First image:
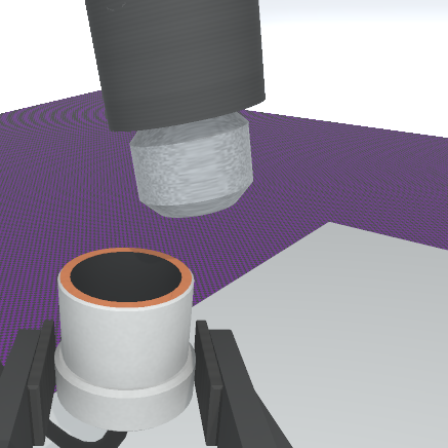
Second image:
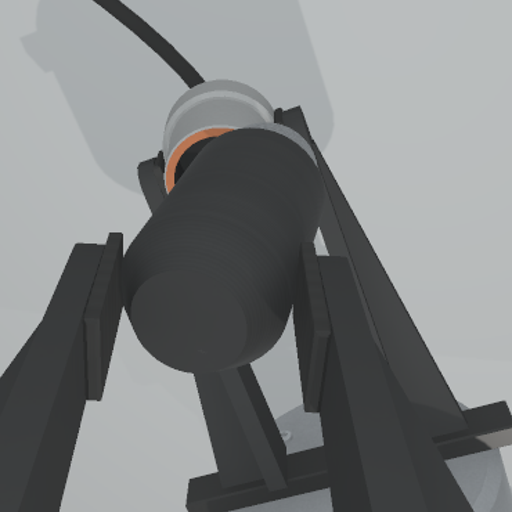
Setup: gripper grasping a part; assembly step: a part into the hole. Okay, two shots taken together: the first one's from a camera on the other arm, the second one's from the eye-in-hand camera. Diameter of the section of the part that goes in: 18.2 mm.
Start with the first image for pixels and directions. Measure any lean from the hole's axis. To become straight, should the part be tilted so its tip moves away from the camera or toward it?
It should be tilted so its tip moves away from the camera.
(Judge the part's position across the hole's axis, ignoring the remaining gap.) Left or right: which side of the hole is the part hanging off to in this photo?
right
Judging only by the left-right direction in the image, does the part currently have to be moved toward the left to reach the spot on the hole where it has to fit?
Yes
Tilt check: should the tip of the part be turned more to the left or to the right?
left
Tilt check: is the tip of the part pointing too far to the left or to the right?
right
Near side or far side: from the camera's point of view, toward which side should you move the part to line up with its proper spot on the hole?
Near side
